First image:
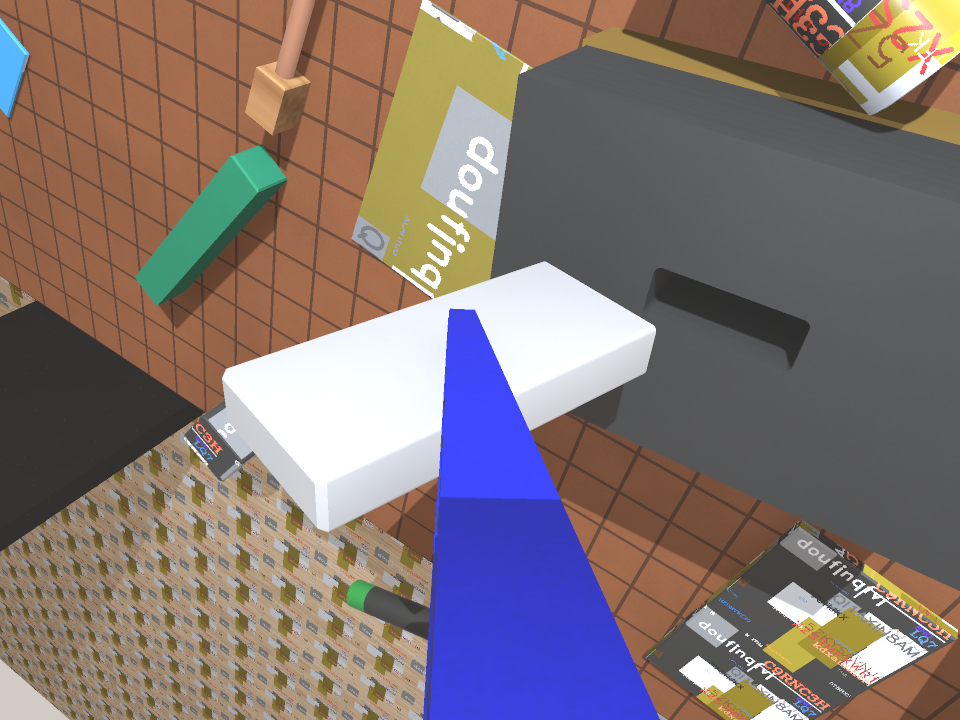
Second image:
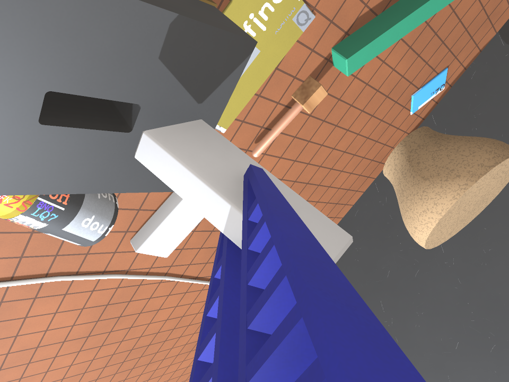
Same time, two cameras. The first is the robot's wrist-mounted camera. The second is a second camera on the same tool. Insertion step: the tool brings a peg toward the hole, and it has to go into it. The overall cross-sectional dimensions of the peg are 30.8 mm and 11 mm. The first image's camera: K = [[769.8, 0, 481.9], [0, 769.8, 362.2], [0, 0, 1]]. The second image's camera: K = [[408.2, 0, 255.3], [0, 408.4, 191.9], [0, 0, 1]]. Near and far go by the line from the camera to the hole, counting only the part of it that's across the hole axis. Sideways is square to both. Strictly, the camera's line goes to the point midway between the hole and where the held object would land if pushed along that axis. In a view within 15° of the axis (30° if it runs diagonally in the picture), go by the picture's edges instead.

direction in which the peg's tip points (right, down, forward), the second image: [-0.75, -0.61, 0.25]
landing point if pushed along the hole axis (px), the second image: (153,116)
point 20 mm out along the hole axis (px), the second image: (115,149)
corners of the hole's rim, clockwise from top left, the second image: (45,90), (142,104), (131,133), (37,124)
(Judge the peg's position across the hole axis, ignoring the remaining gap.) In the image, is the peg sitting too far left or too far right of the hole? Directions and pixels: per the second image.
Right
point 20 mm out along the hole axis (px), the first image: (691,366)
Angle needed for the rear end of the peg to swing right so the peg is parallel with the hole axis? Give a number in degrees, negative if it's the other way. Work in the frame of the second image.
-13
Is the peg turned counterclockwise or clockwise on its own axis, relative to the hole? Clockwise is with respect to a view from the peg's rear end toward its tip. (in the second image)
counterclockwise
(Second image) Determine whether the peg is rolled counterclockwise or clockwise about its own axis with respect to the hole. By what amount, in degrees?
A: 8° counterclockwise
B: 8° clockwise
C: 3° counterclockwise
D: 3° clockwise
C
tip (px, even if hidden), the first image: (595,313)
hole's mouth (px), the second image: (93,114)
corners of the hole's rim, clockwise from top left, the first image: (655,265), (812,323), (790,373), (641,314)
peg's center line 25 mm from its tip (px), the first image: (502,352)
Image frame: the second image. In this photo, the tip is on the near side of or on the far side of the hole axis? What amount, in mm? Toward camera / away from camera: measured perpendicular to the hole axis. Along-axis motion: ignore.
14.6 mm to the far side
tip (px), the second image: (168,135)
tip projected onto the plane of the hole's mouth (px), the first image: (618,288)
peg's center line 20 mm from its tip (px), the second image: (209,169)
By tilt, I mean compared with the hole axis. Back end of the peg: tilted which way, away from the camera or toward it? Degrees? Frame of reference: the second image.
Away from the camera, 15°
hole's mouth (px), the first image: (722,318)
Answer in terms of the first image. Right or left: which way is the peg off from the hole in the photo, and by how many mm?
Left, 20.3 mm
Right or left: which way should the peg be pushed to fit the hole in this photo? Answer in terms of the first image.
It should be pushed to the right.
